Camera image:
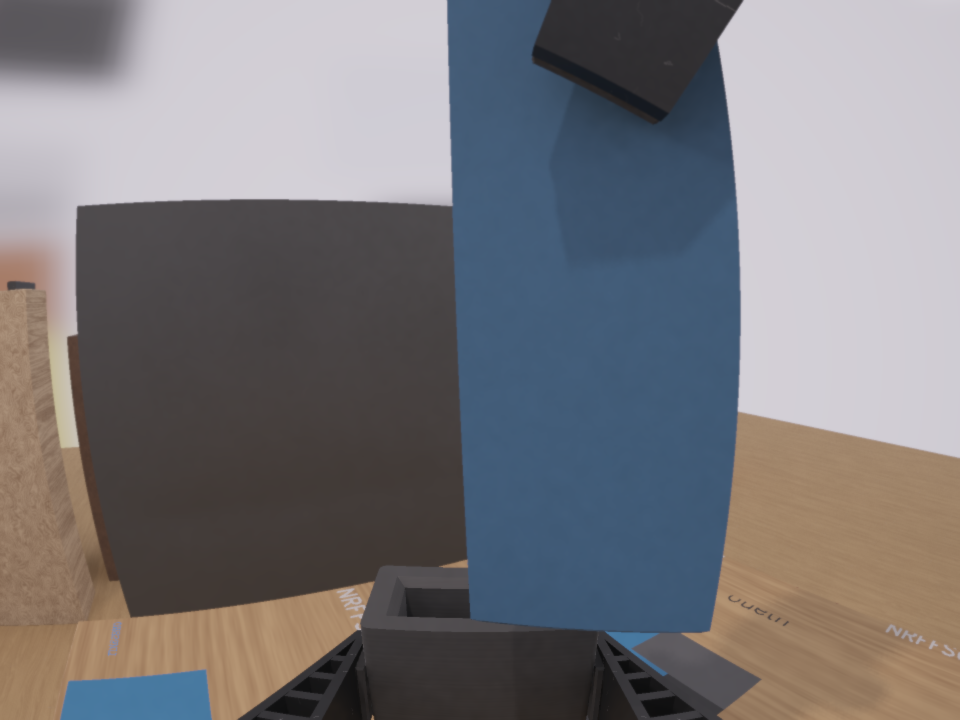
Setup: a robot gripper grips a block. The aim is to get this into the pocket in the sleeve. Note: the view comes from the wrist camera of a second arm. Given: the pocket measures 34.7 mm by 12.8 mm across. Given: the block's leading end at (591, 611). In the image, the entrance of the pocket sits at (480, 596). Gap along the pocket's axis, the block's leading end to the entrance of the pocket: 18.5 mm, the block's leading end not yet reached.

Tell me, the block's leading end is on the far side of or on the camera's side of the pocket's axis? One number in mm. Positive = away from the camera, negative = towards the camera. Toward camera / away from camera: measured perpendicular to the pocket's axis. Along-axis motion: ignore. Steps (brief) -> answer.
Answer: Tip at (591, 611), pocket at (480, 596)
Gap along the axis ≈ 18.5 mm
Pushed straight in, it lands at (580, 698)
Its miss has a component of 98.0 px towards the camera
Scale that way ≈ 3.07 px/mm
Offset = 98.0 / 3.07 = 31.9 mm
Answer: -31.9

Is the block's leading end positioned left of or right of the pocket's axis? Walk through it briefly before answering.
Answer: Tip at (591, 611), pocket at (480, 596)
Gap along the axis ≈ 18.5 mm
Pushed straight in, it lands at (580, 698)
Its miss has a component of 104.6 px right
Scale that way ≈ 5.25 px/mm
Offset = 104.6 / 5.25 = 19.9 mm
Answer: Right

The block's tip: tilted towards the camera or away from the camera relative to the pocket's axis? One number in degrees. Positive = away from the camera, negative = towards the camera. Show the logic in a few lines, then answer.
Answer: Tip at (591, 611)
50 mm back along its center line: (597, 263)
If it were straight, that would be at (610, 263)
The difference has a component of 0.5 px towards the camera
At about 1.16 px/mm, that's 0.5 / 1.16 = 0.4 mm
Its tail end leans asin(0.4 / 50) = 0° that way
Answer: 0

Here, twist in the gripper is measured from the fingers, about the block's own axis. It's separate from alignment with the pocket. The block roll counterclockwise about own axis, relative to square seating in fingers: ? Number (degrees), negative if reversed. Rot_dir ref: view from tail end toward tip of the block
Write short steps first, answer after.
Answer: Across its tip, its midline runs from (487, 603) to (697, 613)
Square in the fingers, that would run from (484, 618) to (691, 598)
So it's rolled about 15° clockwise
Answer: -15

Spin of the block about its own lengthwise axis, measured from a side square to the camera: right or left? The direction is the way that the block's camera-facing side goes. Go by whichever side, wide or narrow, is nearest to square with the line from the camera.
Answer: Left

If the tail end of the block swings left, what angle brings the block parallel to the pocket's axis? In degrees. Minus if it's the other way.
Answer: -2

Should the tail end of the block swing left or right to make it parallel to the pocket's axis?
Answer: Right

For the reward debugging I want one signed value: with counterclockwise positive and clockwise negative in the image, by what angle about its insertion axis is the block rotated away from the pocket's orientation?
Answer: -15°

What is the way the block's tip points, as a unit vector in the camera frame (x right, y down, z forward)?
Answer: [0.04, 0.99, 0.13]

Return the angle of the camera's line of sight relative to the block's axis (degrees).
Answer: 55
